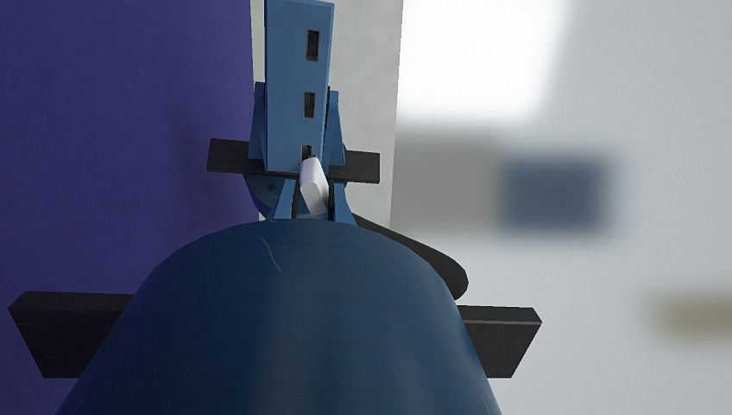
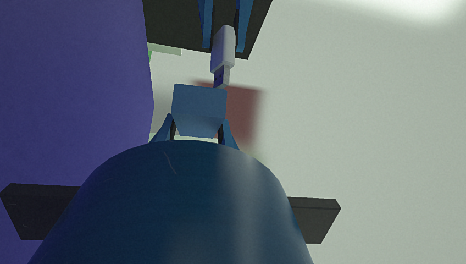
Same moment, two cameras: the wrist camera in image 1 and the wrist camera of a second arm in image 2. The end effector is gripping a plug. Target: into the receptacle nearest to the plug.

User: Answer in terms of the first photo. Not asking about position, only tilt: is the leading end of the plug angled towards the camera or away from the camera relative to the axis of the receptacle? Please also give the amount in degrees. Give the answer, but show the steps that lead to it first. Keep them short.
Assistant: If it were straight, the plug would be seen about 25° from end-on
It's seen about 24° from end-on
Its back end leans 25 - 24 = 1° towards the camera, so its leading end points away from the camera
Answer: 1° away
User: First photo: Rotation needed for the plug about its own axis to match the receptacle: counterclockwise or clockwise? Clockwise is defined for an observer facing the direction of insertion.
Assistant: clockwise
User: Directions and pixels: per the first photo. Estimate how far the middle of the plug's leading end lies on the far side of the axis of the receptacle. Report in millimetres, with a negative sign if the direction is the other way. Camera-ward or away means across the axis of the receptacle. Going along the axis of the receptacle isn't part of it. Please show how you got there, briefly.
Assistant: The first photo: leading end at (316, 164), receptacle at (306, 156)
The second photo: leading end at (220, 87), receptacle at (211, 93)
Let g be the gap along the axis, d the offset away from the first photo's camera, and s the offset to the right in the first photo
s ≈ 5.3 mm
In the first photo it looks 4.1 mm out along the axis: 0.41 g + 0.91 d - 0.03 s = 4.1
In the second photo it looks 4.3 mm out along the axis: 0.94 g + 0.34 d - 0.02 s = 4.3
Solving: g = 3.6 mm, d = 3.1 mm
Answer: 3.1
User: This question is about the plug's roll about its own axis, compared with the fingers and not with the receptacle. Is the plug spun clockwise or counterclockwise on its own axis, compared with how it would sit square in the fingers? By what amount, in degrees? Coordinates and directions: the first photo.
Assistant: 23° counterclockwise
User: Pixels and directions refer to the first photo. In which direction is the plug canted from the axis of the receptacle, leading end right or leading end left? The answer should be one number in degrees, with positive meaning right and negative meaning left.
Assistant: 1
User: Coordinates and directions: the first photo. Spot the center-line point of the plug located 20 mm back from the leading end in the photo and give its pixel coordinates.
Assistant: (314, 181)
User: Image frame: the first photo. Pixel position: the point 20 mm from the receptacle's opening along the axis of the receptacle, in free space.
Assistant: (305, 173)
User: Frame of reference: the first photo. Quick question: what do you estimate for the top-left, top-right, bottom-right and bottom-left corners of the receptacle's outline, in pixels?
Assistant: (302, 144), (311, 145), (310, 166), (301, 166)
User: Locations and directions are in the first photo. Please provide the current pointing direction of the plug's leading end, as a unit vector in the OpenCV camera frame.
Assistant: [-0.09, -0.51, 0.86]
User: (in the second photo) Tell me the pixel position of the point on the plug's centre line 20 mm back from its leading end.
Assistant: (222, 57)
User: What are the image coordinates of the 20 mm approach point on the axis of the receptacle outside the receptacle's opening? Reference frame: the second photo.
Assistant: (213, 63)
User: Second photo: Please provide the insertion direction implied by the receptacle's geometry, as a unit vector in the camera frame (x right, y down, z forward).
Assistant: [-0.06, 0.98, -0.18]
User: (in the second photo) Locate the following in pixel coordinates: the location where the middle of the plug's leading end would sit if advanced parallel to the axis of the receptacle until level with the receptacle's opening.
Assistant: (220, 92)
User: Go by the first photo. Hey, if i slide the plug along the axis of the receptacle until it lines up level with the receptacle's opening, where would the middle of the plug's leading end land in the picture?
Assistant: (316, 162)
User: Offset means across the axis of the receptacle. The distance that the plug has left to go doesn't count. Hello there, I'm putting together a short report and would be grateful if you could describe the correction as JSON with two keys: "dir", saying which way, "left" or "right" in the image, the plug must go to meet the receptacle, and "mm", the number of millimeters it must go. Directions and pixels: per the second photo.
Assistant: {"dir": "left", "mm": 5.5}
